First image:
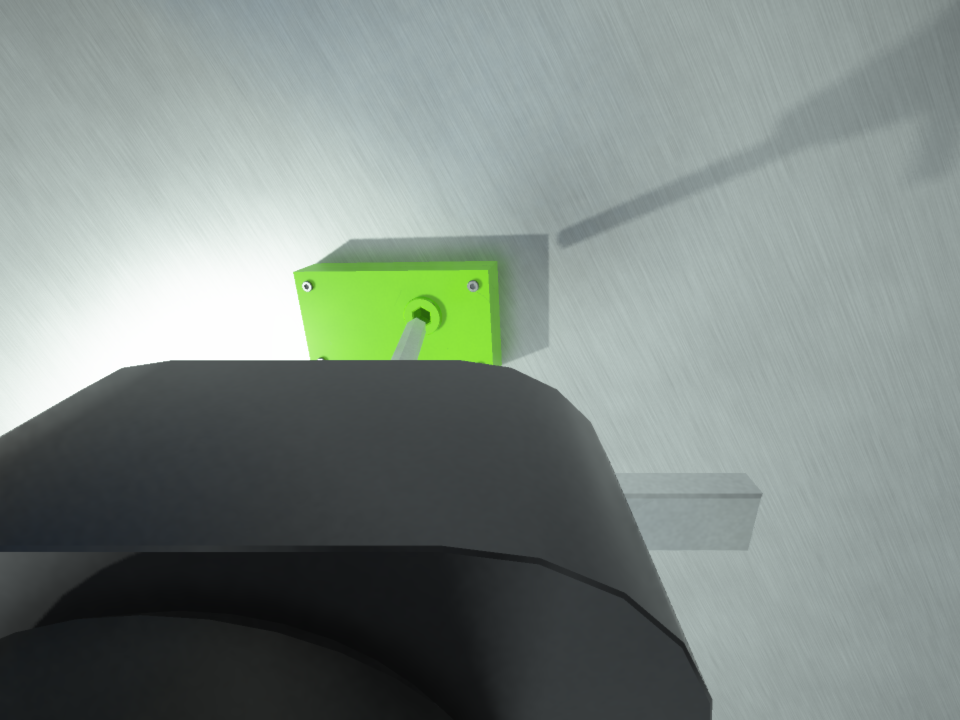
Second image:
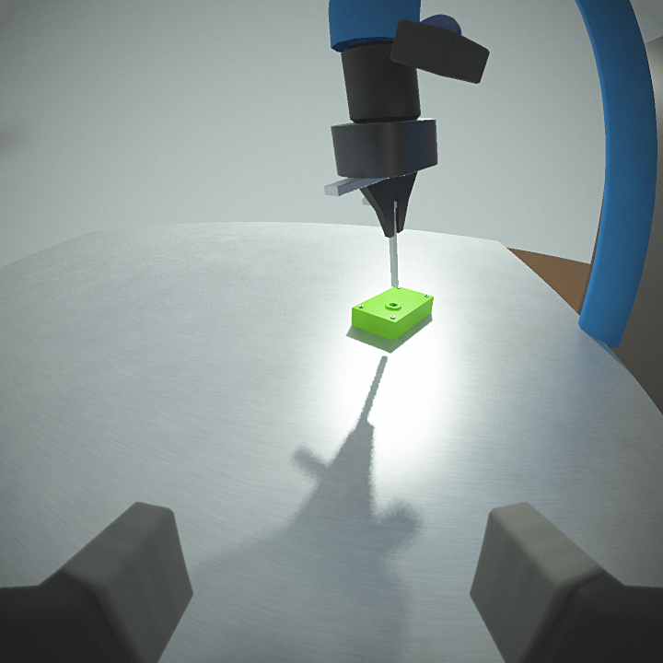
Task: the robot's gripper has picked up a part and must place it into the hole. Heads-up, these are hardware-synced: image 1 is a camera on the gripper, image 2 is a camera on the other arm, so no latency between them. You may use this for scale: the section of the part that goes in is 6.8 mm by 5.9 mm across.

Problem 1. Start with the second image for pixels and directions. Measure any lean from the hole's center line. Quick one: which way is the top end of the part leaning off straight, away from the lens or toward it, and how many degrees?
Toward the lens, 11°

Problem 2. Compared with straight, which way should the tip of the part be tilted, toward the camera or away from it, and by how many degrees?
Toward the camera, 11°

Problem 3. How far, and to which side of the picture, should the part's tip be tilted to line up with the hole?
6° to the left

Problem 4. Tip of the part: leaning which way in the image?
Right

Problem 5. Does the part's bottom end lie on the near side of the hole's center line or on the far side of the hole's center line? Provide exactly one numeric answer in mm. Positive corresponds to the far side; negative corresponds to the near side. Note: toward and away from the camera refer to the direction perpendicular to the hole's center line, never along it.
-5.9

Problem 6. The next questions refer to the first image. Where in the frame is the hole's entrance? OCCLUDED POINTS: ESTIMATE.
(421, 317)

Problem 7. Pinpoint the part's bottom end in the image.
(416, 327)

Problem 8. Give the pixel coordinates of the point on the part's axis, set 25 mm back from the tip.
(406, 355)

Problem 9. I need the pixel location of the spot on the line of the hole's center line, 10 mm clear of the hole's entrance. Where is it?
(412, 325)

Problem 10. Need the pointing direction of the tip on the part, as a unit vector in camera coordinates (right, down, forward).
[0.00, -0.37, 0.93]

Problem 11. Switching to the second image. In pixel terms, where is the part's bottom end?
(394, 285)

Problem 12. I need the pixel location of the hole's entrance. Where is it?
(393, 304)

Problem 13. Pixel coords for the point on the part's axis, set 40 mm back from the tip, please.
(393, 240)

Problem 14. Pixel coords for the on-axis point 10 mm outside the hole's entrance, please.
(394, 293)

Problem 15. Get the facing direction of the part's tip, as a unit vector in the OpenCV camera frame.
[0.13, 0.78, 0.61]

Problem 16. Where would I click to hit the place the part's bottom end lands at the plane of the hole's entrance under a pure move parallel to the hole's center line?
(392, 307)

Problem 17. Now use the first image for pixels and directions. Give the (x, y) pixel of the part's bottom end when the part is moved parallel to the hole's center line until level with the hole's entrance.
(434, 310)
